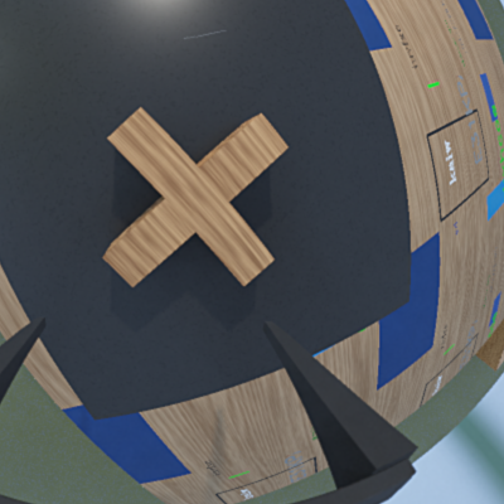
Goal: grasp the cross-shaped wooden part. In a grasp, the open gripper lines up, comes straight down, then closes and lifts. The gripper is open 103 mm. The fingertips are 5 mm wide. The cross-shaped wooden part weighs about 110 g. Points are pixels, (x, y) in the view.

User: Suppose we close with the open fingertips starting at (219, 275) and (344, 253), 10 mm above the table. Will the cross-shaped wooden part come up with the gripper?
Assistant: No.
